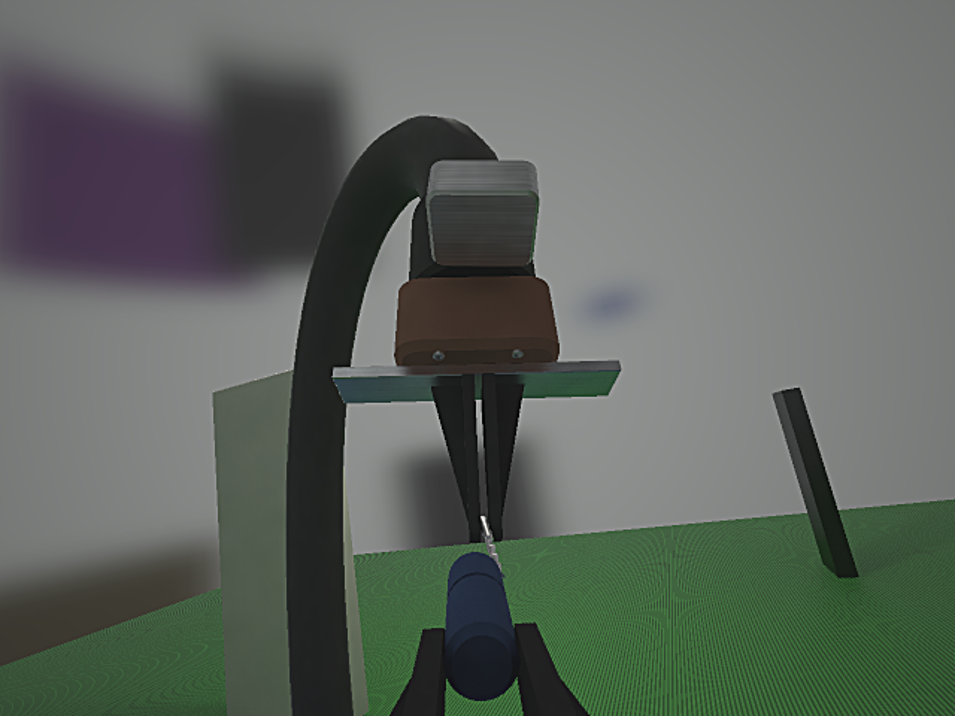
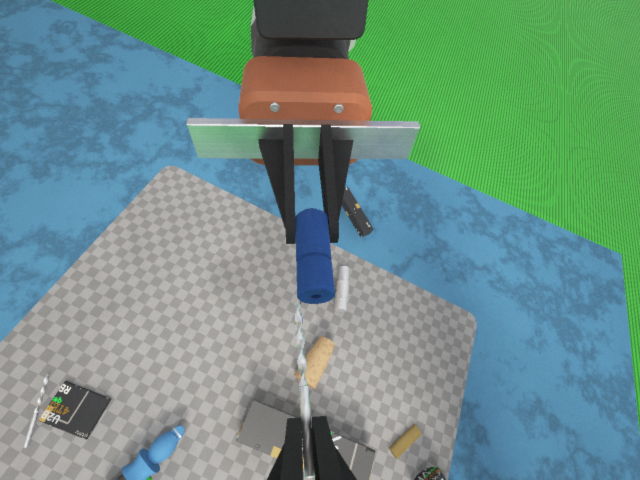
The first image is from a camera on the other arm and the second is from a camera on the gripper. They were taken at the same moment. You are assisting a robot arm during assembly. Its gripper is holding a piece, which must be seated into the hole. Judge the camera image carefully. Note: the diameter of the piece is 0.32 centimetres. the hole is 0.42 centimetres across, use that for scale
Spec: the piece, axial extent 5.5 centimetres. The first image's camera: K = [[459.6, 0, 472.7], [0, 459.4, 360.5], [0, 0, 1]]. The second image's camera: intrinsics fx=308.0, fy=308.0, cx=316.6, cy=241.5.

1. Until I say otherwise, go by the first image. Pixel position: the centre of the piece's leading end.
(500, 574)

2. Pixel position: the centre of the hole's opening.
(474, 578)

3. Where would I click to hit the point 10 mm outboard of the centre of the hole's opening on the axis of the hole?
(473, 565)

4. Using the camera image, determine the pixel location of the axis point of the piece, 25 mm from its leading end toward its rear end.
(490, 544)

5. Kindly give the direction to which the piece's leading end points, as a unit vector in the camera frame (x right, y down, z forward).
[0.07, -0.06, -1.00]

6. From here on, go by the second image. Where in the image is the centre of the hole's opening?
(316, 297)

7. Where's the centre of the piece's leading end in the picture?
(297, 302)

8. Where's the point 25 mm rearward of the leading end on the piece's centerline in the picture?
(302, 369)

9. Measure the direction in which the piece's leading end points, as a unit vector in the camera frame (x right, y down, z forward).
[-0.10, -0.83, 0.55]

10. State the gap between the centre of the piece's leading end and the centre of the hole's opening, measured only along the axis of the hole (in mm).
1.9

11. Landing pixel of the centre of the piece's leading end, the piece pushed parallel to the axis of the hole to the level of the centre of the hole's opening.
(297, 297)

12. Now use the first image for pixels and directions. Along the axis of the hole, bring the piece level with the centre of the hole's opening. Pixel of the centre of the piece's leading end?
(500, 577)

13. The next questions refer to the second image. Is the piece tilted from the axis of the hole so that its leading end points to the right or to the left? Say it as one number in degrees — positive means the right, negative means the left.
-2

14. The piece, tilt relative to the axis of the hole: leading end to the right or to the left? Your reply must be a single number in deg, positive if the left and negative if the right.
+2

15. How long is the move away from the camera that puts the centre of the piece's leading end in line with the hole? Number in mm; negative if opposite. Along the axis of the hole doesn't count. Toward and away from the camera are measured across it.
+0.3
